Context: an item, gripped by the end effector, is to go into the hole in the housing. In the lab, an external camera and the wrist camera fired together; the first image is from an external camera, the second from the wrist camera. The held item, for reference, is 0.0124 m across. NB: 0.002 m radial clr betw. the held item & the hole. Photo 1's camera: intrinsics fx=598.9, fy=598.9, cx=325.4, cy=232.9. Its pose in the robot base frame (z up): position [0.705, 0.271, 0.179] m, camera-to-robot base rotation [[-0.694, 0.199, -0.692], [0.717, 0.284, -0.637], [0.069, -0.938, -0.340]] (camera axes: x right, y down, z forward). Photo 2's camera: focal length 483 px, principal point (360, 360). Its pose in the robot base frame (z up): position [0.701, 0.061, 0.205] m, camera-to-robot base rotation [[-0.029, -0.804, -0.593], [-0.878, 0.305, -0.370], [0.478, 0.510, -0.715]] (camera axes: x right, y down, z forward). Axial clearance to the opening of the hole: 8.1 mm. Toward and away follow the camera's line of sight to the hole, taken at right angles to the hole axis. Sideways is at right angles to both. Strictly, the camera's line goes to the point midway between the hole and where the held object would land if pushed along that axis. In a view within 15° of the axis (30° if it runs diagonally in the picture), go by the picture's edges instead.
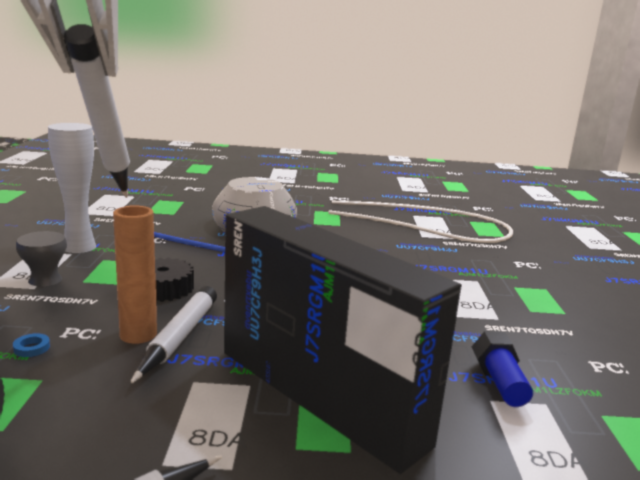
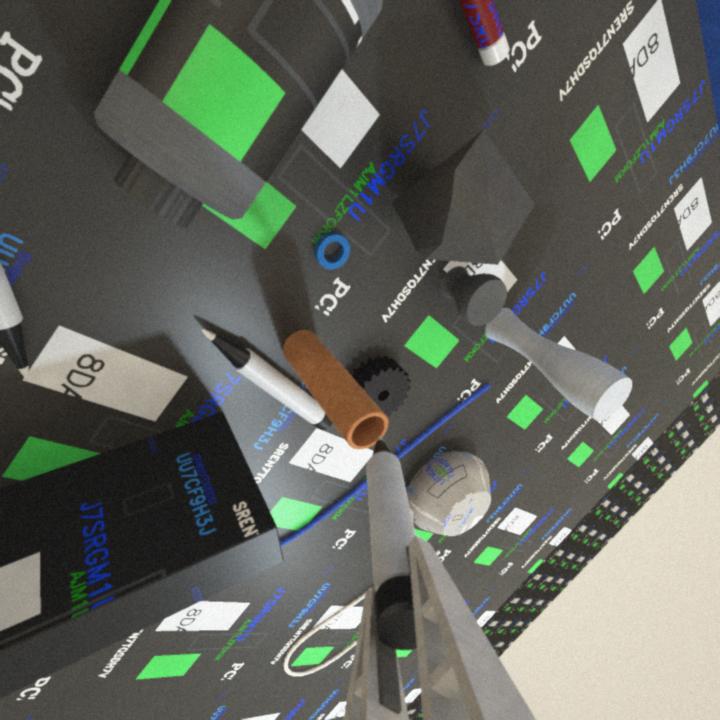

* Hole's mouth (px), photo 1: (133, 211)
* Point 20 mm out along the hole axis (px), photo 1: (131, 174)
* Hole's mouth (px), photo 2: (368, 431)

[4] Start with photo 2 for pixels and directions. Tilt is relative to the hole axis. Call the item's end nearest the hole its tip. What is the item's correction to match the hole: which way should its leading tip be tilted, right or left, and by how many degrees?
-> Left, 12.1 degrees
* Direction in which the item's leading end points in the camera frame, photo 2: [-0.02, -0.24, 0.97]
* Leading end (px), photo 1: (126, 197)

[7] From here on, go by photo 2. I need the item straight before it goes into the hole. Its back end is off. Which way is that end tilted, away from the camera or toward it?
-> Toward the camera.

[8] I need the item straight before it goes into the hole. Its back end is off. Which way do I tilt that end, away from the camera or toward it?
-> Away from the camera.
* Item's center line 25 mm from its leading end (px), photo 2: (383, 464)
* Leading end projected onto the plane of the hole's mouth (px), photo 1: (127, 211)
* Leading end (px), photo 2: (379, 437)
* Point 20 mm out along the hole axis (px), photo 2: (392, 462)
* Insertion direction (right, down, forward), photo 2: [-0.48, -0.51, 0.72]
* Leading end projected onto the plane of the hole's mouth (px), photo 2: (369, 425)
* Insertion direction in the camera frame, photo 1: [-0.07, 0.94, 0.34]
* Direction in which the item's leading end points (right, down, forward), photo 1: [-0.09, 0.58, 0.81]

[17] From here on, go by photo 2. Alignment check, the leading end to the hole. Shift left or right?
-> Left

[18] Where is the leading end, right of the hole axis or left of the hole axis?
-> Right
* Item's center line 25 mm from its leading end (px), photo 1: (117, 165)

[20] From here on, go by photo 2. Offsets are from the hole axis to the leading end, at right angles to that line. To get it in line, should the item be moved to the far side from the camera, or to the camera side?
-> To the far side from the camera, 3 mm.
